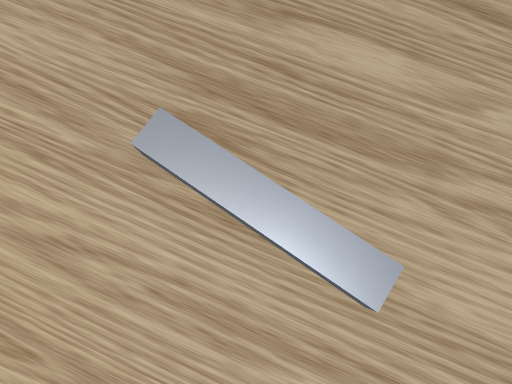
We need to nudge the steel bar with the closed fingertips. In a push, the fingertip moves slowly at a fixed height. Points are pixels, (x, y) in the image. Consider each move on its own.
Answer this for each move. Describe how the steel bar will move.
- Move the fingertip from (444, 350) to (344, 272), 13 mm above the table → It slides along with almost no turn.
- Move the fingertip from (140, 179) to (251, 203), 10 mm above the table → It slides, and turns clockwise by about 10° (seen from above).
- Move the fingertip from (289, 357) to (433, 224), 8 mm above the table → It slides, and turns counterclockwise by about 30° (seen from above).
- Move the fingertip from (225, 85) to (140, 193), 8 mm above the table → It slides, and turns counterclockwise by about 30° (seen from above).
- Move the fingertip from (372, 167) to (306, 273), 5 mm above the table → It slides, and turns clockwise by about 25° (seen from above).
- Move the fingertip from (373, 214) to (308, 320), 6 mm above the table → It slides, and turns clockwise by about 35° (seen from above).
